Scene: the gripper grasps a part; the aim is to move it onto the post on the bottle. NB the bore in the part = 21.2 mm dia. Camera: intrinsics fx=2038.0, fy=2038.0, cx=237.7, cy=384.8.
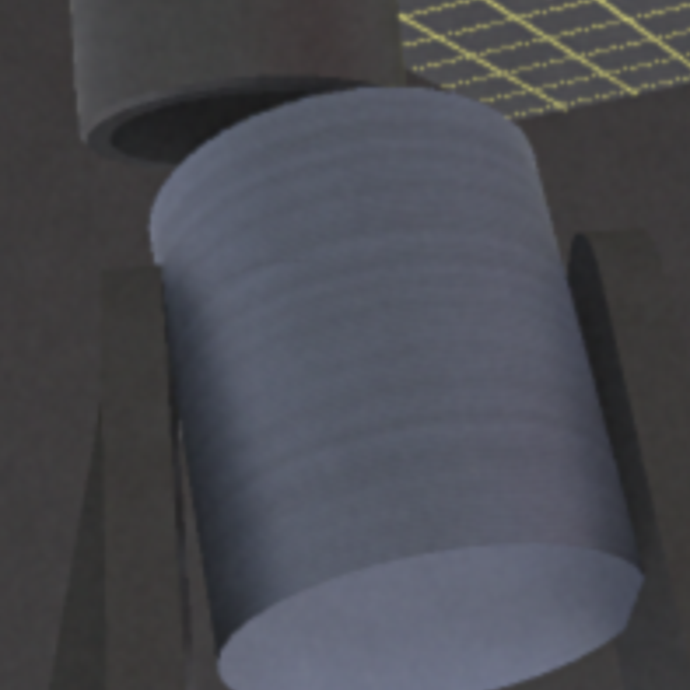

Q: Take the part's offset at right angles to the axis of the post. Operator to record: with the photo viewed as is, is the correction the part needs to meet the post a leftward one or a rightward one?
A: Leftward
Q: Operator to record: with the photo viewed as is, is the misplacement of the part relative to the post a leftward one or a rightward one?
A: Rightward
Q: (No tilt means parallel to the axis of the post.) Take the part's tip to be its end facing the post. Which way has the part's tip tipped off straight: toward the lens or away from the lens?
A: Away from the lens, by 19.3°.
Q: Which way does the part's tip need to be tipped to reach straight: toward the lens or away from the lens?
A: Toward the lens, by 19.3°.
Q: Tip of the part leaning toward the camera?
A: No
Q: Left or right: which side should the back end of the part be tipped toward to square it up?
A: Left
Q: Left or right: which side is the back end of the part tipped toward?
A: Right
